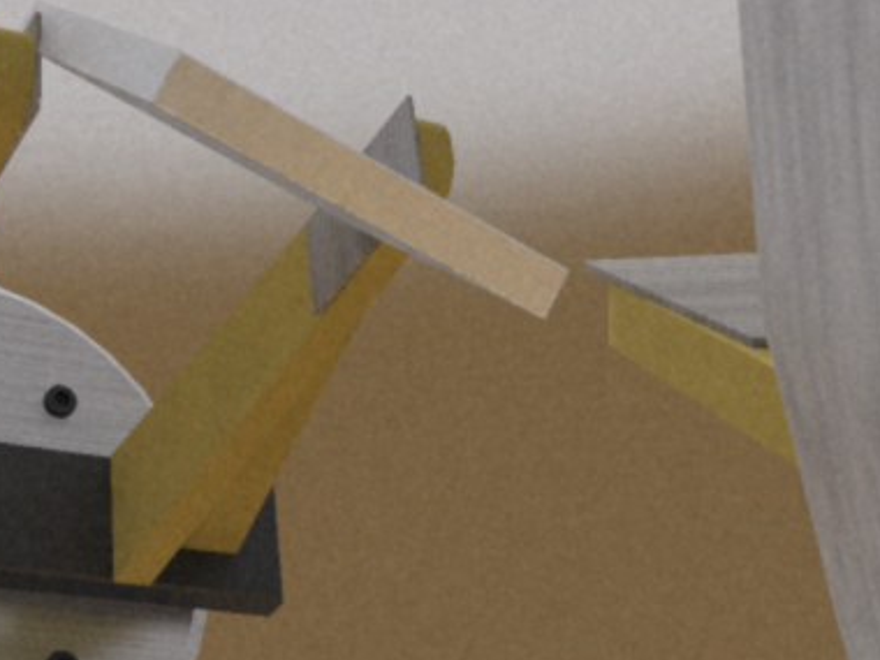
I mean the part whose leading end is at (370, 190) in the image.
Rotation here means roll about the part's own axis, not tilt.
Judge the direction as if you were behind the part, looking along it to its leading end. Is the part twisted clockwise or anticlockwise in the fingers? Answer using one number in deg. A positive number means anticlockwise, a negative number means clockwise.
16

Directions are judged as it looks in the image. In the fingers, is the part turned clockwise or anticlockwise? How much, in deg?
16° clockwise

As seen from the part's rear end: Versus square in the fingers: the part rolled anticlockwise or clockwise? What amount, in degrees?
16° anticlockwise

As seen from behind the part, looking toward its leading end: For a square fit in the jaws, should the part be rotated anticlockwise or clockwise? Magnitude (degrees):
16° clockwise
